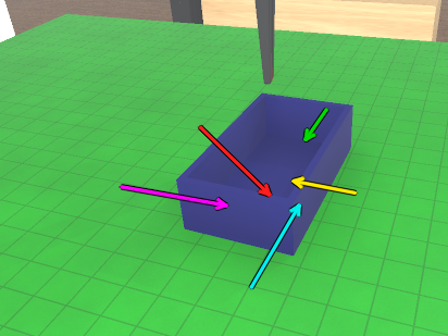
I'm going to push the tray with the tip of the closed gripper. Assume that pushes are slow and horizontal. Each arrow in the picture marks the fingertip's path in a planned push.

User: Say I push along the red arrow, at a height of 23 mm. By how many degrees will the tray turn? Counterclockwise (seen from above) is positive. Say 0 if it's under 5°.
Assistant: 36
